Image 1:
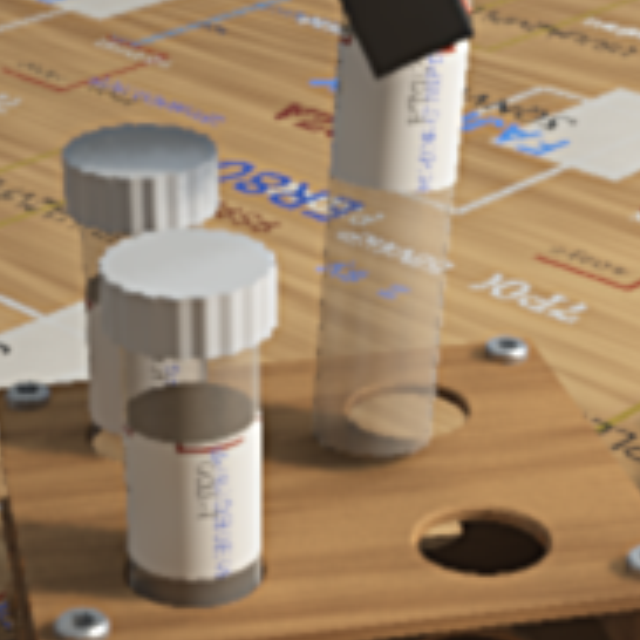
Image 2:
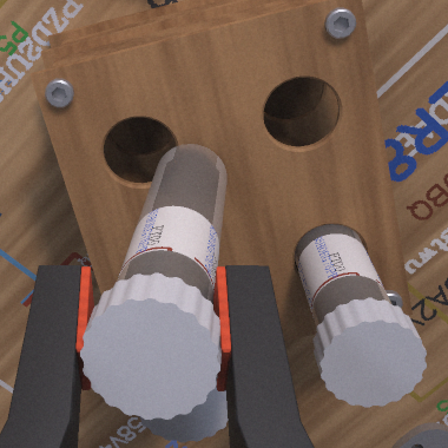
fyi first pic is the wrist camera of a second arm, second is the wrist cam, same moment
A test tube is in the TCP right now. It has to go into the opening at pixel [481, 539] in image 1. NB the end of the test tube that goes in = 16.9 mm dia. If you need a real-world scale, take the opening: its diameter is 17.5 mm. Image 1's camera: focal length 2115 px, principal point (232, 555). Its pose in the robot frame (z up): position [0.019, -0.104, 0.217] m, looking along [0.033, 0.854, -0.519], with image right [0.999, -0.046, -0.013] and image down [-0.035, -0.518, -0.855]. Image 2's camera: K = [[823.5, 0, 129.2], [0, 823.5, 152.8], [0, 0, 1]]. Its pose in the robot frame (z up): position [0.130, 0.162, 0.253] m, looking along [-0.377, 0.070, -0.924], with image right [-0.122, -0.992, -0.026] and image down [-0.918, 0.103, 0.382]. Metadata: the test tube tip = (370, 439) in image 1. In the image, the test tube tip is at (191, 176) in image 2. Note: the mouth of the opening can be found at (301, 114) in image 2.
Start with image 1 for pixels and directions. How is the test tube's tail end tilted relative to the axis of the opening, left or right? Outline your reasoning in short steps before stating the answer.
Leading end at (370, 439)
50 mm back along its center line: (398, 89)
If it were straight, that would be at (378, 101)
The difference has a component of 19.2 px right
At about 7.59 px/mm, that's 19.2 / 7.59 = 2.5 mm
Its tail end leans asin(2.5 / 50) = 3° that way, so its leading end points left
So: Right

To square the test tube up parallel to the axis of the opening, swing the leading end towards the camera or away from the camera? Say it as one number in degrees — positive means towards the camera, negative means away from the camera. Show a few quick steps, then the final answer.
If it were straight, the test tube would be seen about 62° from end-on
It's seen about 69° from end-on
Its tail end leans 69 - 62 = 7° away from the camera, so its leading end points towards the camera
So: -7

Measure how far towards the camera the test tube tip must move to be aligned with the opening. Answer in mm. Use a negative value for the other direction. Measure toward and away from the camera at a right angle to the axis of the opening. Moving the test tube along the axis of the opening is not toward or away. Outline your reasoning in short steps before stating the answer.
Image 1: leading end at (370, 439), opening at (481, 539)
Image 2: leading end at (191, 176), opening at (301, 114)
Let g be the gap along the axis, d the offset away from image 1's camera, and s the offset to the right in image 1
s ≈ -15.8 mm
In image 1 it looks 13.4 mm out along the axis: 0.86 g + 0.51 d + 0.02 s = 13.4
In image 2 it looks -29.3 mm across the axis (right is positive): -0.87 d + 0.5 s = -29.3
Solving: g = 1.4 mm, d = 24.6 mm
So: +24.6
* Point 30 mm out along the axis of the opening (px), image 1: (493, 333)
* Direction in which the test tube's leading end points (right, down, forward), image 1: [-0.05, 0.91, 0.41]
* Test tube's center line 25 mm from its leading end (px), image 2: (181, 218)
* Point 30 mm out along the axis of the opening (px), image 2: (327, 166)
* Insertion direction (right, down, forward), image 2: [0.03, -0.38, 0.92]
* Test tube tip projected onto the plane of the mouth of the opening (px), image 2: (191, 174)
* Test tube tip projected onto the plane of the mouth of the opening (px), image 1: (370, 446)

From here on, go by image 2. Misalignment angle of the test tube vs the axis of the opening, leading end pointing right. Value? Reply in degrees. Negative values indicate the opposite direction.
+6

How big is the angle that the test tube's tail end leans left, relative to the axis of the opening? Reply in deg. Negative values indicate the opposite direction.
+6
